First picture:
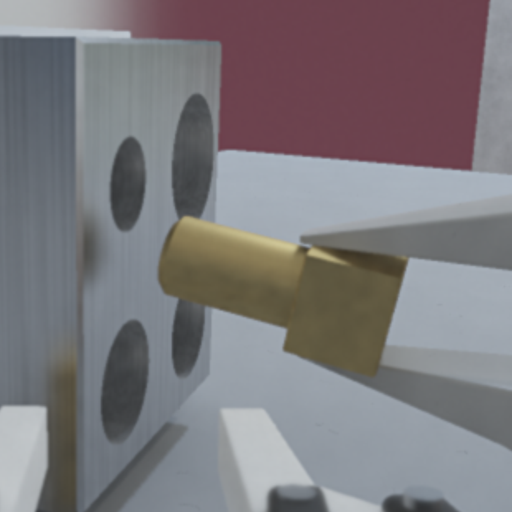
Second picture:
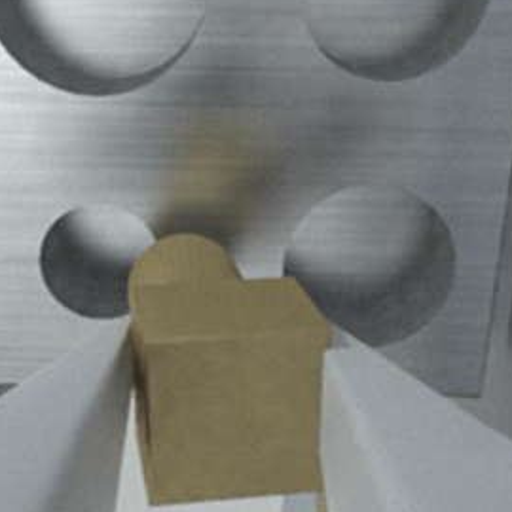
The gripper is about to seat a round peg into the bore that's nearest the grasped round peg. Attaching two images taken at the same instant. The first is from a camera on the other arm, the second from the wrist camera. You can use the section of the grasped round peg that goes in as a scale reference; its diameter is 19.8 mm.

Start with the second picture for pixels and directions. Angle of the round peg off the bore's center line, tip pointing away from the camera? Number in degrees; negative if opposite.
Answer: 4.0
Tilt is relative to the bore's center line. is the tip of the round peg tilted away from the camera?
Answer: yes
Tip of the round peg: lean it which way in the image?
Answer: Right
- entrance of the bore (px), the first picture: (128, 184)
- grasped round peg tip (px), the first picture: (169, 253)
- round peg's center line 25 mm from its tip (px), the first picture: (268, 280)
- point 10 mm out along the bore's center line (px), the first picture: (167, 187)
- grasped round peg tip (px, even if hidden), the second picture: (182, 284)
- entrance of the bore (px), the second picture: (100, 263)
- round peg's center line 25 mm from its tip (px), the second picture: (203, 335)
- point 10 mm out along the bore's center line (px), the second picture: (93, 281)
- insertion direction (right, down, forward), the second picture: [0.03, -0.38, 0.92]
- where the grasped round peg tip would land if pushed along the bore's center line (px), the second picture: (184, 264)
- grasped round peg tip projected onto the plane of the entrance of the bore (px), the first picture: (128, 249)
